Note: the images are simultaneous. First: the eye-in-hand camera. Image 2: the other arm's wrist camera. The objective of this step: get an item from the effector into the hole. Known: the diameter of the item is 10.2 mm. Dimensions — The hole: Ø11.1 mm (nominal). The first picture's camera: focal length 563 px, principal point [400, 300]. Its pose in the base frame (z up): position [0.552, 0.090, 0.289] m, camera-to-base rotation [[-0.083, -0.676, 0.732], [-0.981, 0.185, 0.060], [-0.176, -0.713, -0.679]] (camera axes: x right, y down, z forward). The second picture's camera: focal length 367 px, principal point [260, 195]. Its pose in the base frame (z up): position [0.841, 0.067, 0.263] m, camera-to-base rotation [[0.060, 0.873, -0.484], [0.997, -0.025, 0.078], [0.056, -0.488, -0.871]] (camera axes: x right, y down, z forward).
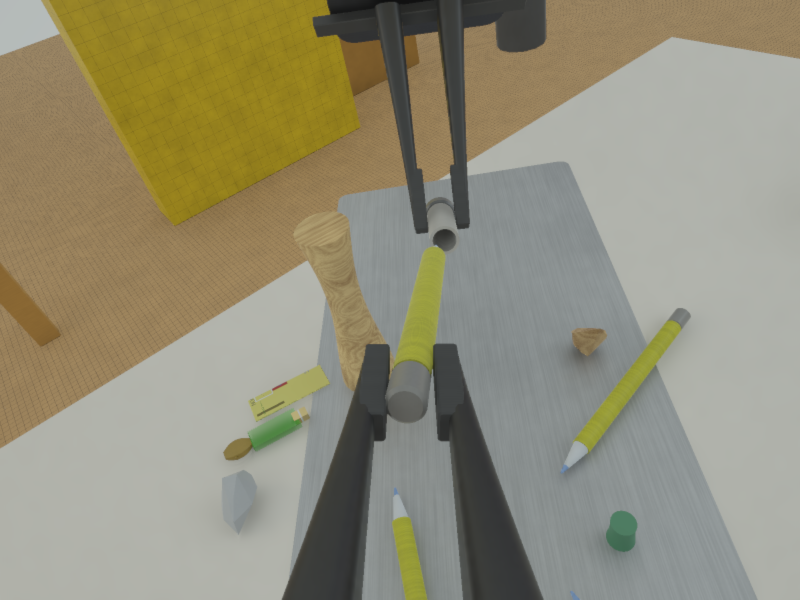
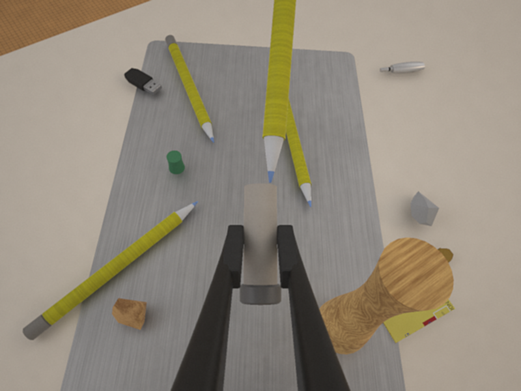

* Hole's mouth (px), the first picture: [444, 240]
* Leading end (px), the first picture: [436, 246]
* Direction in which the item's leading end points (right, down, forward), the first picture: [0.11, -0.35, 0.93]
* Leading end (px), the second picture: [270, 182]
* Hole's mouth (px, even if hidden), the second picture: [260, 186]
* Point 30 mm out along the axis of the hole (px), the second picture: [260, 120]
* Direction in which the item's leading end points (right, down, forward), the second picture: [-0.08, 0.99, -0.10]
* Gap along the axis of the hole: 2.2 mm
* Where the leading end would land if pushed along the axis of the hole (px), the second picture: [270, 187]
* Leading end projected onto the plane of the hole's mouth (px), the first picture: [435, 244]
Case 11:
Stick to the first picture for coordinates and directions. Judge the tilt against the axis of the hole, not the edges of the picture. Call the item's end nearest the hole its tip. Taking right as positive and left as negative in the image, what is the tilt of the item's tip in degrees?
5°
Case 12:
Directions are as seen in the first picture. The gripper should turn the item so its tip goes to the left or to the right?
So the tip goes to the left.
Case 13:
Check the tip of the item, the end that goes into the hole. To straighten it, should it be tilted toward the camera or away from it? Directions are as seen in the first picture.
Toward the camera
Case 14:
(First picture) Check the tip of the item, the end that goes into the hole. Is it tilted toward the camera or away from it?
Away from it
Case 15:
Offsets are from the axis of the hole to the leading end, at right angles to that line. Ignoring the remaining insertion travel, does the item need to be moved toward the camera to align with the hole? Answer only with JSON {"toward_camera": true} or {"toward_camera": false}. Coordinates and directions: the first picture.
{"toward_camera": true}
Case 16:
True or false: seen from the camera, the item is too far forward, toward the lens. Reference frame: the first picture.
False
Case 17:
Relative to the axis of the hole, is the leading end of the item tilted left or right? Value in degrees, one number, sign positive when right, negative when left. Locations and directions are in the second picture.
-5
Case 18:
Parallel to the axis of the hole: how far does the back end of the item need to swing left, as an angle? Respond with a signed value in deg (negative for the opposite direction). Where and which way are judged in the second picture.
5
